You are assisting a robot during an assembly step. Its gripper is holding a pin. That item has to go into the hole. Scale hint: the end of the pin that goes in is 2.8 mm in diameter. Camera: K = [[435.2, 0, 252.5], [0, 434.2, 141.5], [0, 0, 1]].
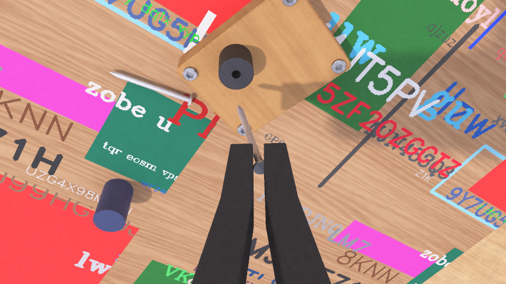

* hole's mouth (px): (236, 74)
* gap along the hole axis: 6.2 mm
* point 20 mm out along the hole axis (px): (237, 96)
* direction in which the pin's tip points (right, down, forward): [-0.23, -0.61, 0.76]
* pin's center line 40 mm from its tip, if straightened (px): (240, 160)
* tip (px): (238, 105)
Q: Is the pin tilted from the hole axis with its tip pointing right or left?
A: left
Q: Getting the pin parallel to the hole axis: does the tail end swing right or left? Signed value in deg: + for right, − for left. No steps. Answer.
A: -10
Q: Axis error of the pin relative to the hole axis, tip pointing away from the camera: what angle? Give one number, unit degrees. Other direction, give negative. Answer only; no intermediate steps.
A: -3
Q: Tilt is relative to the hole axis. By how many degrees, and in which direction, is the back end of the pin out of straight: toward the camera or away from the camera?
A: 3°, away from the camera
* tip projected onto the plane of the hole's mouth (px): (238, 98)
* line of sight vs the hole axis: 27 degrees
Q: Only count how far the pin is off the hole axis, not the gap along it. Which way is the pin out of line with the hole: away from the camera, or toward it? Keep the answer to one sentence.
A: It is out of line away from the camera.
